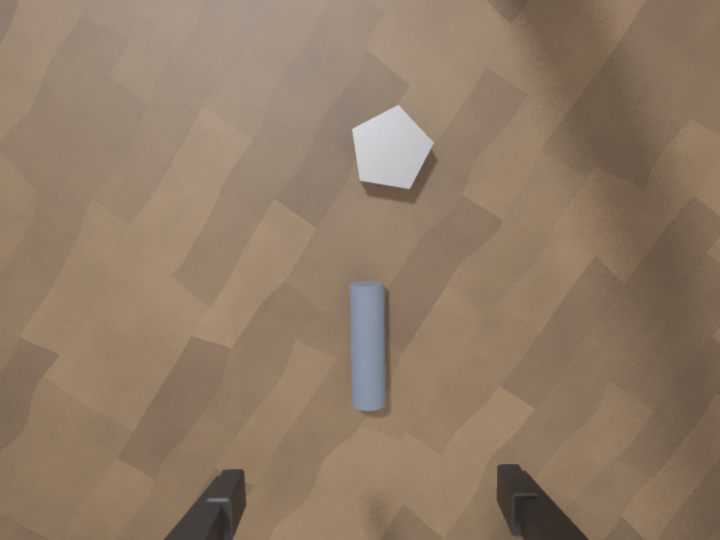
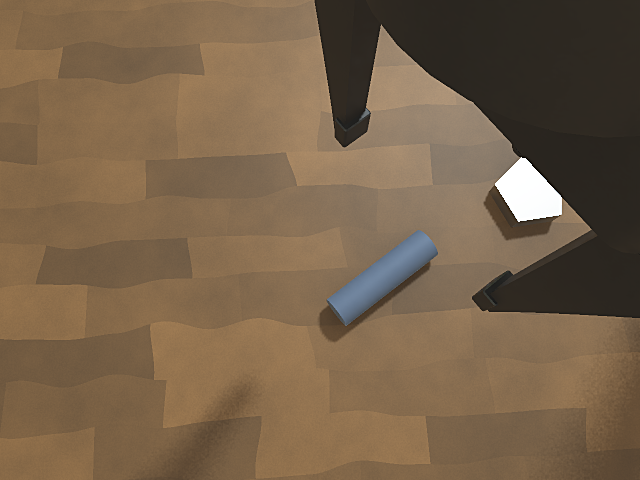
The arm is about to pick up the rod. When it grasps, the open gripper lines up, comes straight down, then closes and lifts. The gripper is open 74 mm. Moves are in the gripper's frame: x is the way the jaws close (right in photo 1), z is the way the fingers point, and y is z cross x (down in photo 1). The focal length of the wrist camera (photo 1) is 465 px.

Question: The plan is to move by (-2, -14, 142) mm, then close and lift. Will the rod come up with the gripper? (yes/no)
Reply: yes
